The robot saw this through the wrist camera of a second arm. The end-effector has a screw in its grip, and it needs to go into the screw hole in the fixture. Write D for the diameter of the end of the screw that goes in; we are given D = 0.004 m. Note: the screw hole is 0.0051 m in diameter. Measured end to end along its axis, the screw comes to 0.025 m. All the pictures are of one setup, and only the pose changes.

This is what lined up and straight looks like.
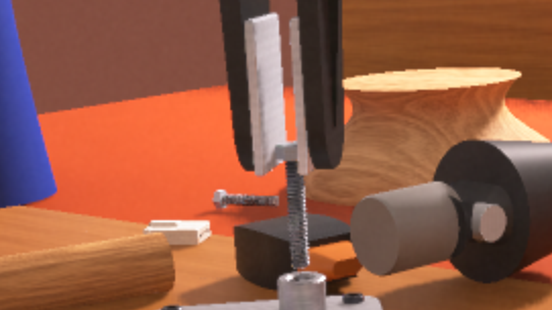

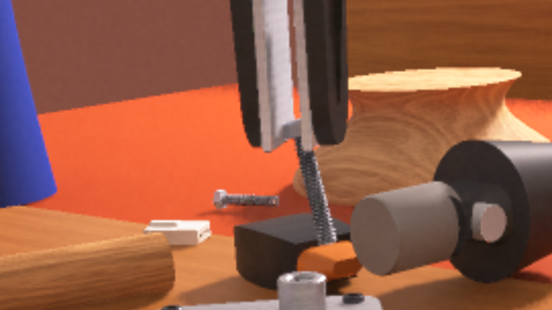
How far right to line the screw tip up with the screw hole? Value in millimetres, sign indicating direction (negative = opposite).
-6.0
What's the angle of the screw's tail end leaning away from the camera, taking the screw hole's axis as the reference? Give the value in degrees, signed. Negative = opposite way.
+3
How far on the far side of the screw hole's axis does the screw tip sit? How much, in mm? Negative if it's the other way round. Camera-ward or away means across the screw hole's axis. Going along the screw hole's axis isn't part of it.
-3.4
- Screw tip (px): [328, 243]
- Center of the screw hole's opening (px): [301, 277]

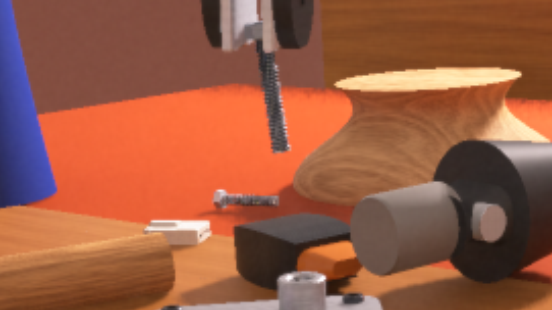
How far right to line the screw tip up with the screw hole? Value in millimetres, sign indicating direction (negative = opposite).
+2.4
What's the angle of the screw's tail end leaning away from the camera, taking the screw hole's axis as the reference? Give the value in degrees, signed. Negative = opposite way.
+1
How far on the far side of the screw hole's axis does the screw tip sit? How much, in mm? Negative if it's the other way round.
+0.5
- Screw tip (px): [281, 151]
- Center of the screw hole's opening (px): [301, 277]

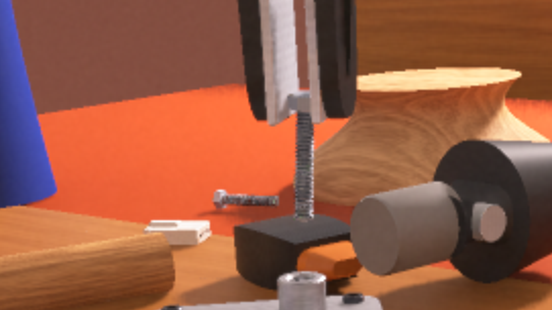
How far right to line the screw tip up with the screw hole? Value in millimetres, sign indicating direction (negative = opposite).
-1.2
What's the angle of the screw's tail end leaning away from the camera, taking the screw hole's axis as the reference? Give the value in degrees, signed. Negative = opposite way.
-3
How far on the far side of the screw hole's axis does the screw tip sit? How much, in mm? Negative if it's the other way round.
+1.1
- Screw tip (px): [303, 218]
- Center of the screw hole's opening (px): [301, 277]
